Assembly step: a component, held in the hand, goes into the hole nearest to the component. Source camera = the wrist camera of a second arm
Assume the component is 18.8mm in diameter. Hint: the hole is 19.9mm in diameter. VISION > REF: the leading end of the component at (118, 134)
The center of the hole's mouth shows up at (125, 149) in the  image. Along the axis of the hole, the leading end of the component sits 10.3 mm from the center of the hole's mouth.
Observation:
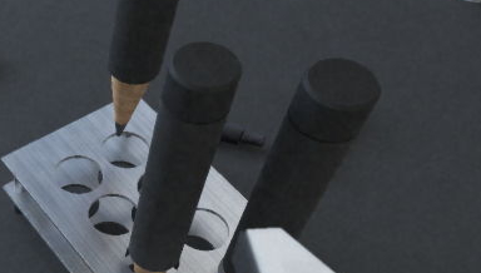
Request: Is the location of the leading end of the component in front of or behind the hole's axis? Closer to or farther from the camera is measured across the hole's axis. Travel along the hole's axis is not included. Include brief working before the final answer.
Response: Bottom at (118, 134), hole at (125, 149)
Gap along the axis ≈ 10.3 mm
Pushed straight in, it lands at (115, 151)
Its miss has a component of 3.6 px toward the viewer
Scale that way ≈ 1.84 px/mm
Offset = 3.6 / 1.84 = 2.0 mm
Final answer: in front
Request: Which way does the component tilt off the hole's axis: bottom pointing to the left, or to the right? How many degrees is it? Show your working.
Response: Bottom at (118, 134)
50 mm back along its center line: (138, 41)
If it were straight, that would be at (134, 33)
The difference has a component of 5.7 px to the right
At about 3.01 px/mm, that's 5.7 / 3.01 = 1.9 mm
Its tail end leans asin(1.9 / 50) = 2° that way, so its bottom points to the left
Final answer: 2 deg left
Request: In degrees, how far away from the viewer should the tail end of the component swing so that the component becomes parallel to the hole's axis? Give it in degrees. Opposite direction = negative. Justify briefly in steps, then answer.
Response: Bottom at (118, 134)
50 mm back along its center line: (138, 41)
If it were straight, that would be at (134, 33)
The difference has a component of 6.8 px toward the viewer
At about 2.0 px/mm, that's 6.8 / 2.0 = 3.4 mm
Its tail end leans asin(3.4 / 50) = 4° that way, so its bottom points away from the viewer
Final answer: +4
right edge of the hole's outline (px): (150, 152)
